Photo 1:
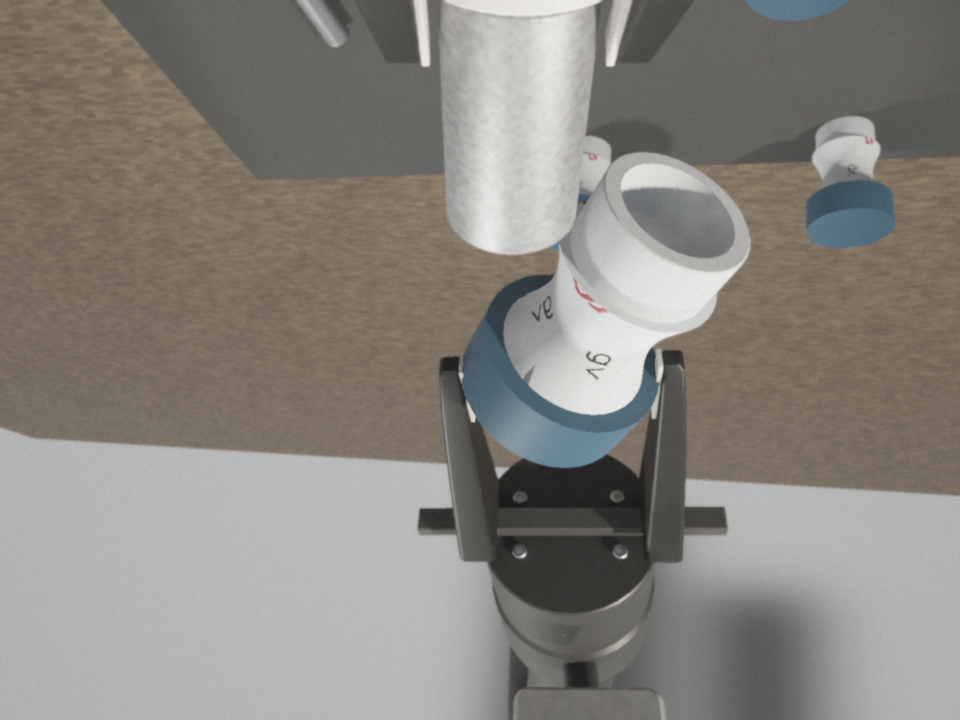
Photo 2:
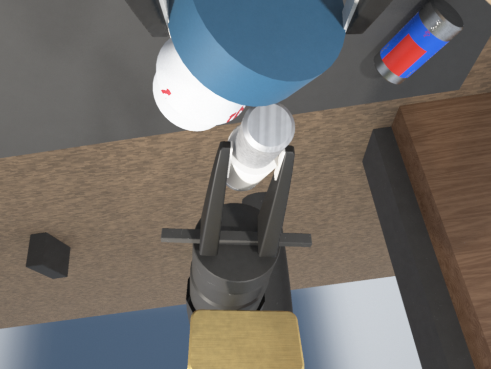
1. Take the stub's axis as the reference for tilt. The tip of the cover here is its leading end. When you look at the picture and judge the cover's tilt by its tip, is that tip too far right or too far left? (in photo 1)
The tip is too far right.
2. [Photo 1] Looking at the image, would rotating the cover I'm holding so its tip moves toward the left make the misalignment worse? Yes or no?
No
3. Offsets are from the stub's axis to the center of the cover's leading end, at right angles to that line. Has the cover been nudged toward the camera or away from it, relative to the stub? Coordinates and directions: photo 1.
Away from it
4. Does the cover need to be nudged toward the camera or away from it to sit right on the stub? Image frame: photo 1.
Toward it
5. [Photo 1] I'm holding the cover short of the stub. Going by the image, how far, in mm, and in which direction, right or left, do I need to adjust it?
30.1 mm, left
